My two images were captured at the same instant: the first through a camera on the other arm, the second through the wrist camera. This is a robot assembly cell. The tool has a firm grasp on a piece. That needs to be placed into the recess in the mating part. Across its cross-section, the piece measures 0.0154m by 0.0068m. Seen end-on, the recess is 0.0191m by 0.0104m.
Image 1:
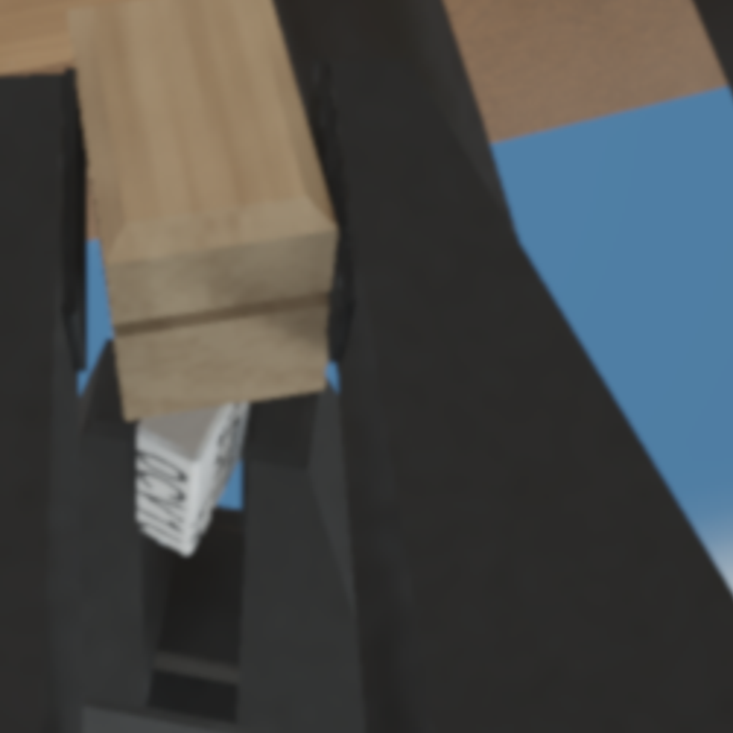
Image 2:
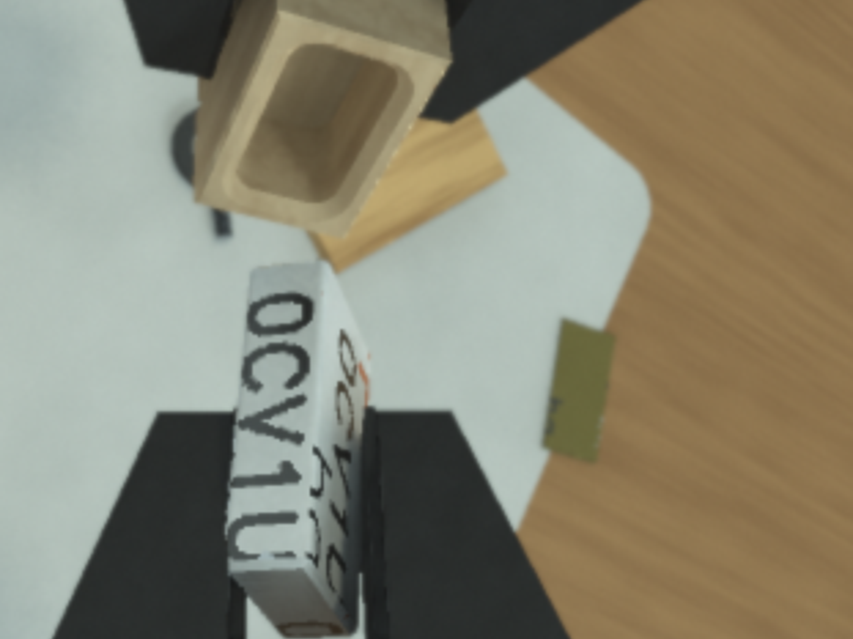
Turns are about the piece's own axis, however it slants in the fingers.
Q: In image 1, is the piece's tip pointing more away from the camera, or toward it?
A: toward
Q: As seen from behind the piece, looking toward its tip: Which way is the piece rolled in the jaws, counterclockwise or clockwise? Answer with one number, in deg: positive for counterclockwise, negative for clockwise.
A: 17
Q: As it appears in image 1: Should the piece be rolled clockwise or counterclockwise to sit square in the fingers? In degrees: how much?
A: 17 degrees counterclockwise
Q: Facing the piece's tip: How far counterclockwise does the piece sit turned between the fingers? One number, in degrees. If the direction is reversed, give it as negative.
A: -17
